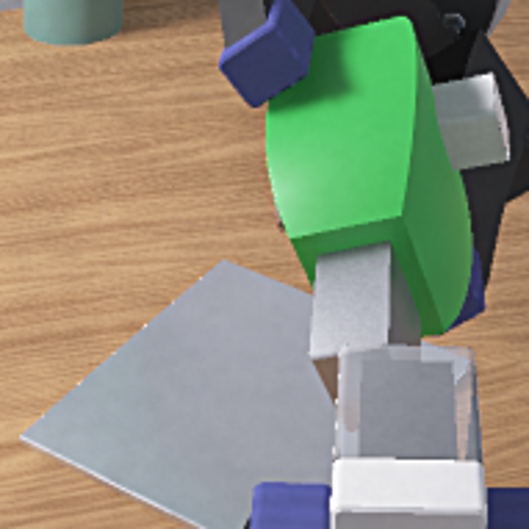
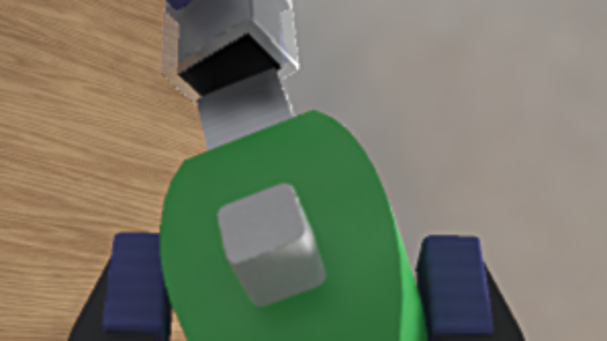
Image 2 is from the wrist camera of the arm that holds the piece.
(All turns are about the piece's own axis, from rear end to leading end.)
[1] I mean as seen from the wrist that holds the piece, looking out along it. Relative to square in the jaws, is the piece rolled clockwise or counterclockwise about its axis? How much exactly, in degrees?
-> Counterclockwise, 19 degrees
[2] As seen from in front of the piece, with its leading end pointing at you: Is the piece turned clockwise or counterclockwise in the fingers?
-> Clockwise
